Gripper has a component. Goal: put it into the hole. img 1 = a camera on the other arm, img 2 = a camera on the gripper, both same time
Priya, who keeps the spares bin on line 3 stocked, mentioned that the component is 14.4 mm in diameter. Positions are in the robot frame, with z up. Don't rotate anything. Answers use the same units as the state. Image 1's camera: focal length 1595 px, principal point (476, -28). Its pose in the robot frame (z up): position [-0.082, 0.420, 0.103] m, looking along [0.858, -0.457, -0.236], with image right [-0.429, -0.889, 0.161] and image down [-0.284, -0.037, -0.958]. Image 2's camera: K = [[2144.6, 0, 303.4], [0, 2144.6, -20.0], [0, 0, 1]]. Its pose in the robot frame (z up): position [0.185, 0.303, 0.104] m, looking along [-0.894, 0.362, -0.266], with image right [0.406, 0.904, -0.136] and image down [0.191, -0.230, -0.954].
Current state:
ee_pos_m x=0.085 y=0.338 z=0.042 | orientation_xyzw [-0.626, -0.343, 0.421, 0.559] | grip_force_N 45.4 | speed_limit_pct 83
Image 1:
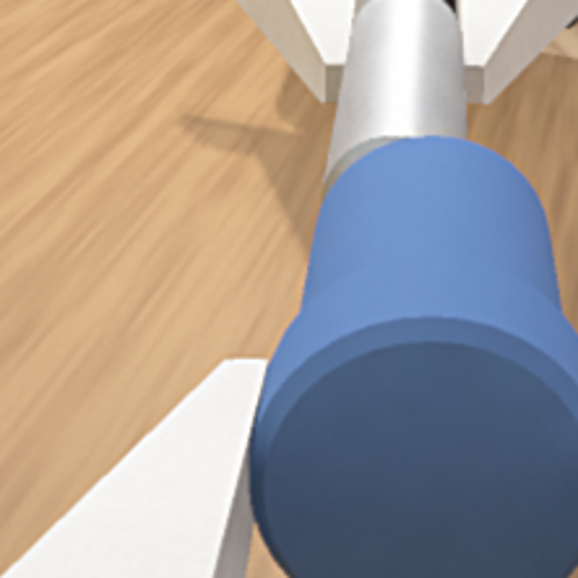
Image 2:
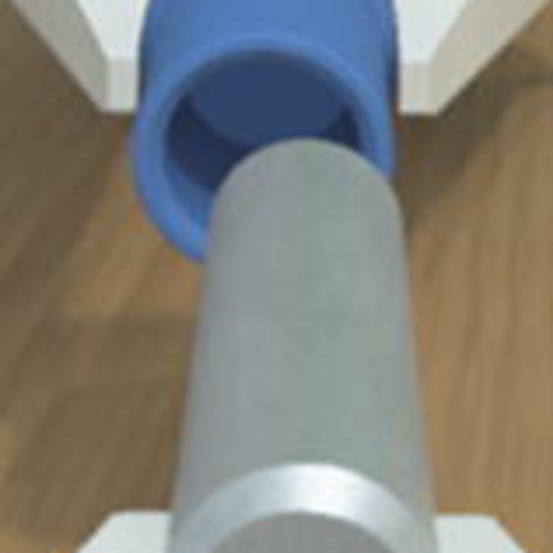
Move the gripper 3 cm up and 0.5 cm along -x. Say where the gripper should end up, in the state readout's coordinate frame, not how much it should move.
x=0.080 y=0.338 z=0.072
